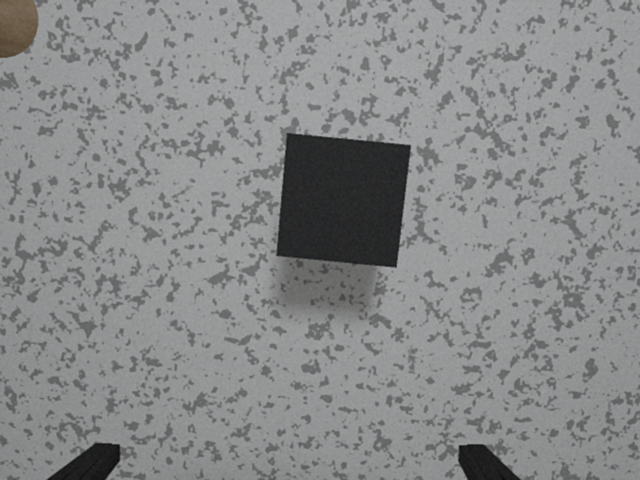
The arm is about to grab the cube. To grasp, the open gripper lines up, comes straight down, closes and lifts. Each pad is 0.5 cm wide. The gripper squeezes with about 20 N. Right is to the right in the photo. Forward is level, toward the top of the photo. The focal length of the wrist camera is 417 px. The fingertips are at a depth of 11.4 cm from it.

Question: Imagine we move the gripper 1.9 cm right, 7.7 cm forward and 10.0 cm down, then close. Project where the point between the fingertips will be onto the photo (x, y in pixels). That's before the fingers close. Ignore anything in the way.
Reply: [343, 179]

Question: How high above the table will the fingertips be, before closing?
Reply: 2.3 cm

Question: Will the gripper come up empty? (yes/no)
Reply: no

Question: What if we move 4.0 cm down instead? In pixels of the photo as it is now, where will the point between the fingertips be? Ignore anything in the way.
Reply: [297, 386]

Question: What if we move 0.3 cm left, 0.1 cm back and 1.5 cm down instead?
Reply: [282, 425]

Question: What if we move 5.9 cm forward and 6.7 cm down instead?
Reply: [301, 221]

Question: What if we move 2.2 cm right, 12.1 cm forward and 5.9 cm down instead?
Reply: [356, 58]
